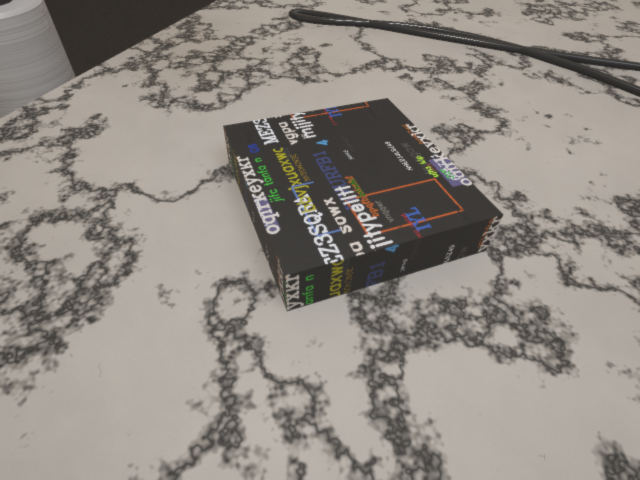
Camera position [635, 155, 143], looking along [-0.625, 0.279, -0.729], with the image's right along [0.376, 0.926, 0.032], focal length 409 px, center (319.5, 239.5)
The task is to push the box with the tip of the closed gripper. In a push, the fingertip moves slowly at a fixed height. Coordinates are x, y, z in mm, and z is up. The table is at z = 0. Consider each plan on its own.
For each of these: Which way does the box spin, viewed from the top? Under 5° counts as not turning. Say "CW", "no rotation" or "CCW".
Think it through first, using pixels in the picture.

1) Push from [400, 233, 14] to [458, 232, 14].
Center of mass: [346, 184]
Path: [288, 94] to [321, 143]
The line of the push goes through the center of mass.
That leaves almost no lever to turn it.
Answer: no rotation

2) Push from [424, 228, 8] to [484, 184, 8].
Center of mass: [346, 184]
Path: [294, 124] to [251, 202]
Looking along the push, its line passes 43 mm right of the center of mass.
Pushing on the right turns it counterclockwise.
Answer: CCW

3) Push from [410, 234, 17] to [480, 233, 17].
Center of mass: [346, 184]
Path: [294, 98] to [338, 161]
The line of the push goes through the center of mass.
That leaves almost no lever to turn it.
Answer: no rotation
